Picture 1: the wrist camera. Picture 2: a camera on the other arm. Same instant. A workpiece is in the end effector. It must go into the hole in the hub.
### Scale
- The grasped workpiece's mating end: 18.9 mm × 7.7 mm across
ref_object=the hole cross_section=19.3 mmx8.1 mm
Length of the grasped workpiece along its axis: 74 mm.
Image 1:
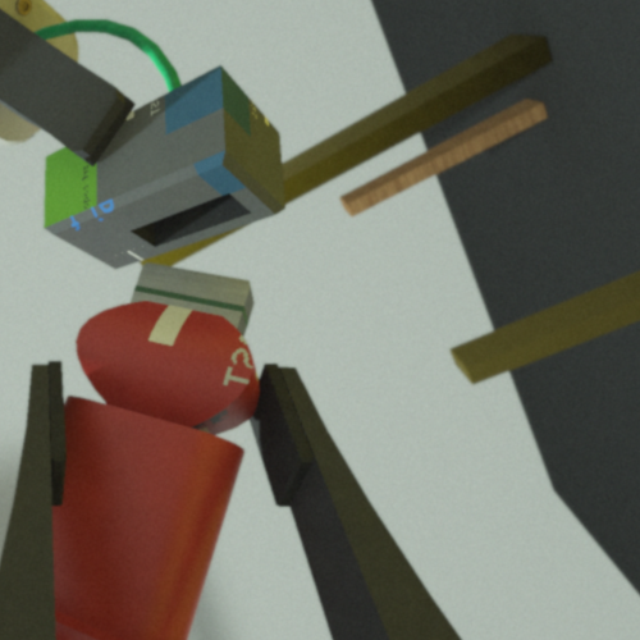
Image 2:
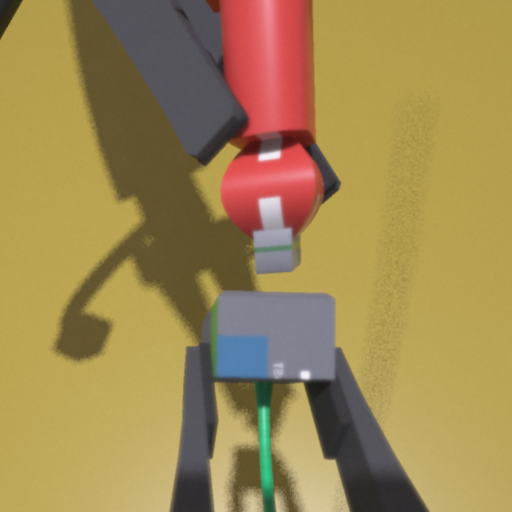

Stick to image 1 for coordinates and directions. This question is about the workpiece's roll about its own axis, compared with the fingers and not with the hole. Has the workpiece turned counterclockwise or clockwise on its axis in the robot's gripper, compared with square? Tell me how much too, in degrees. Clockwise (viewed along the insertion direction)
25° counterclockwise
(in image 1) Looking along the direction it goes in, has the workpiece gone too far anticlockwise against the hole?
No
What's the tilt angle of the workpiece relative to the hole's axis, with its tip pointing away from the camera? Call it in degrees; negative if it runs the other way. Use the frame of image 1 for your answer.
-2
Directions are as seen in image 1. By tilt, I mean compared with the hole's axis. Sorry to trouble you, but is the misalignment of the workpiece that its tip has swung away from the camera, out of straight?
No
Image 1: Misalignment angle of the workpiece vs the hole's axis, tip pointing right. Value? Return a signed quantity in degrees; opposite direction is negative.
19
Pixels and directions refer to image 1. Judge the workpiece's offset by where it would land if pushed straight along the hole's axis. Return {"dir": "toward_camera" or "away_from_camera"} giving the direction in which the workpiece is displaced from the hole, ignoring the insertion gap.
{"dir": "away_from_camera"}
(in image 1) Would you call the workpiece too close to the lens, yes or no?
No
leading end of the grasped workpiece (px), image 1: (199, 279)
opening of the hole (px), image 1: (189, 222)
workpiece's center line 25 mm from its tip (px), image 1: (155, 414)
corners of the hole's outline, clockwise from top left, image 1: (129, 230), (229, 193), (251, 213), (154, 247)
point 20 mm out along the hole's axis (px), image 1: (192, 331)
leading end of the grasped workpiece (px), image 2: (279, 268)
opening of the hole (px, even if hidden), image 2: (264, 310)
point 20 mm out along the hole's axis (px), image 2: (265, 223)
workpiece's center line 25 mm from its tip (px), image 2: (274, 150)
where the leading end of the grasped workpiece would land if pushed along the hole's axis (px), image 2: (279, 311)
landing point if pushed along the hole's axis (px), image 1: (197, 229)
